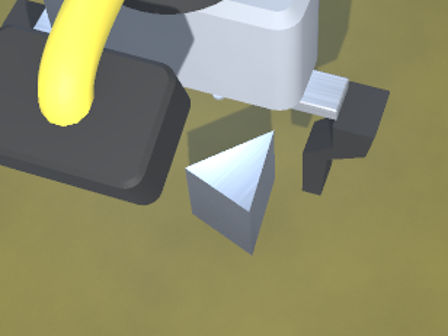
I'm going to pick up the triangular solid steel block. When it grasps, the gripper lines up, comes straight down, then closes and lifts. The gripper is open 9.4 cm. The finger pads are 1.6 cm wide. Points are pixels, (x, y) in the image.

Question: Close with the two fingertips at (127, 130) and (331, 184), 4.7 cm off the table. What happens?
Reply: The fingers miss it, and close on air.
